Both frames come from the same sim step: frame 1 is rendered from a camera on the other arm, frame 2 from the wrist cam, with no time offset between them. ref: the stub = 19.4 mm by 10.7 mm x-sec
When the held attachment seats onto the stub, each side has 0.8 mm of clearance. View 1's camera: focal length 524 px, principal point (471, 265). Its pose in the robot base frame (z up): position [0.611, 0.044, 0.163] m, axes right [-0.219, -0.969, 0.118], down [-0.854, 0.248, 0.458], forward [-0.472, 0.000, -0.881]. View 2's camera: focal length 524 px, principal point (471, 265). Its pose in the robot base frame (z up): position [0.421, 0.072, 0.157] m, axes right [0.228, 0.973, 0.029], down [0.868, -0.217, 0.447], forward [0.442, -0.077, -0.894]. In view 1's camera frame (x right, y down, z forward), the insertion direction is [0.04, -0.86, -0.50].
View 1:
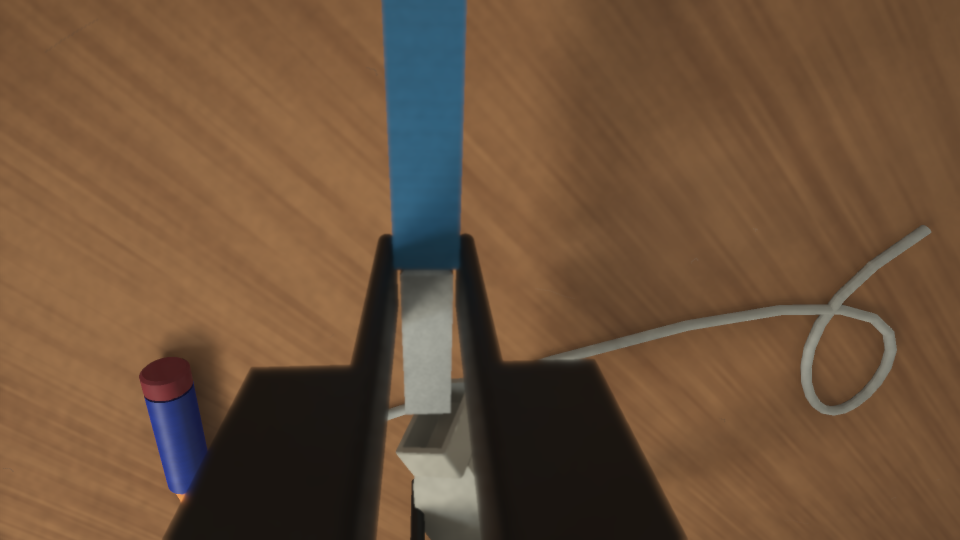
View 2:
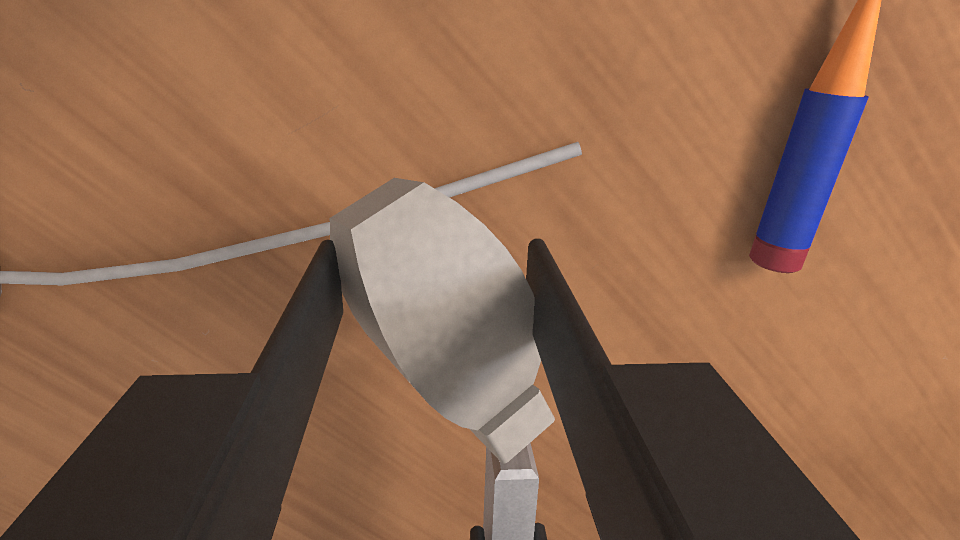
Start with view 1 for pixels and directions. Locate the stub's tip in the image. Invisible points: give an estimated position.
(427, 389)

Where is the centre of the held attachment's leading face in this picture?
(437, 413)

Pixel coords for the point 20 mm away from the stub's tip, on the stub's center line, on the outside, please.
(428, 443)

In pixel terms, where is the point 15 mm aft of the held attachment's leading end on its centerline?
(461, 448)

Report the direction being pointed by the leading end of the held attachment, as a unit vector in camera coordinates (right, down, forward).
[-0.42, -0.78, -0.47]

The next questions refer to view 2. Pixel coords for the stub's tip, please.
(511, 445)

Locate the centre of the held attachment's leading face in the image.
(503, 418)

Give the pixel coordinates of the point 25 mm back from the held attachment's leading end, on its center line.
(459, 343)

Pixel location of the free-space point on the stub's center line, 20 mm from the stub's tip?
(516, 380)

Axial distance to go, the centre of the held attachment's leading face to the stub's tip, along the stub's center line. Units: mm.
9 mm

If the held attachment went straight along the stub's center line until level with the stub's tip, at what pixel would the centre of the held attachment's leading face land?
(502, 445)

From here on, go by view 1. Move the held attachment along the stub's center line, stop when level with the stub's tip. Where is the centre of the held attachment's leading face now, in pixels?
(437, 389)

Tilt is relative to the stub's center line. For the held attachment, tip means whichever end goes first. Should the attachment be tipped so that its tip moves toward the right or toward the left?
Its tip should move toward the right.

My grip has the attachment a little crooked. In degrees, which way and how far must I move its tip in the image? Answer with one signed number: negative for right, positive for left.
-27°

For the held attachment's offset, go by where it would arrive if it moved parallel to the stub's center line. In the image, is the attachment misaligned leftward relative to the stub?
No

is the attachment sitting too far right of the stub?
yes

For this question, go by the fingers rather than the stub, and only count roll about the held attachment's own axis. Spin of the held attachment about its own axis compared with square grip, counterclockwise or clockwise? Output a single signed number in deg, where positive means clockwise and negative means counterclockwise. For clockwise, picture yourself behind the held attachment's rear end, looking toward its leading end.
-26

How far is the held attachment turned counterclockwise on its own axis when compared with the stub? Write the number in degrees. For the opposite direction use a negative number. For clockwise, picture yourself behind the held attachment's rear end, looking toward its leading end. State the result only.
25

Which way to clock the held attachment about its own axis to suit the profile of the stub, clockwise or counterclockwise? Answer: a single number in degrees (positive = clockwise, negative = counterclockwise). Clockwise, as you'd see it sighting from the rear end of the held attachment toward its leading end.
25
